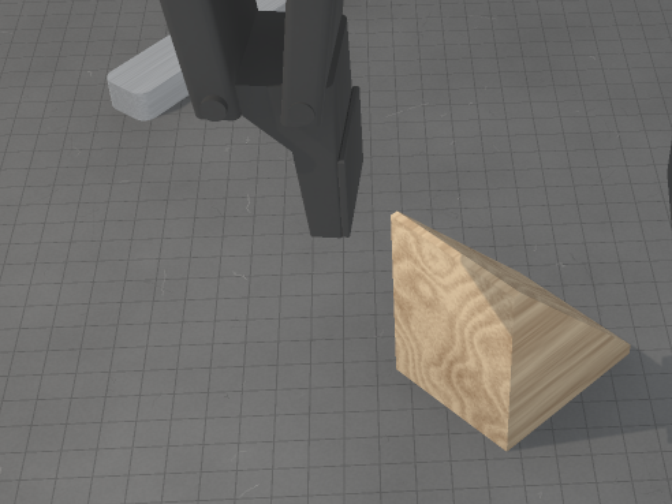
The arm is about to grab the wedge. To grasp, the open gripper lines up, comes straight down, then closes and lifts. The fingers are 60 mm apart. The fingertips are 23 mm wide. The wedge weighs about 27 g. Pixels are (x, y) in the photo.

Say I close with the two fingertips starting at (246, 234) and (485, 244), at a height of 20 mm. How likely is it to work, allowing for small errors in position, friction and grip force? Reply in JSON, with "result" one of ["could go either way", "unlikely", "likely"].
{"result": "unlikely"}
